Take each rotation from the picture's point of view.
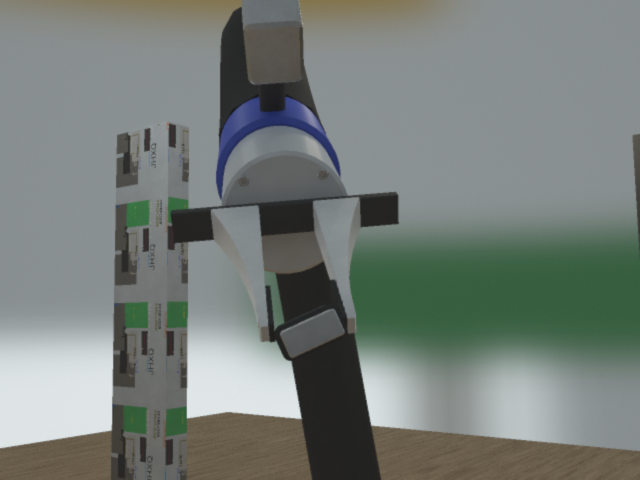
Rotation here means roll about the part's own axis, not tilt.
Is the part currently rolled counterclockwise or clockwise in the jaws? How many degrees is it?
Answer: 19° counterclockwise
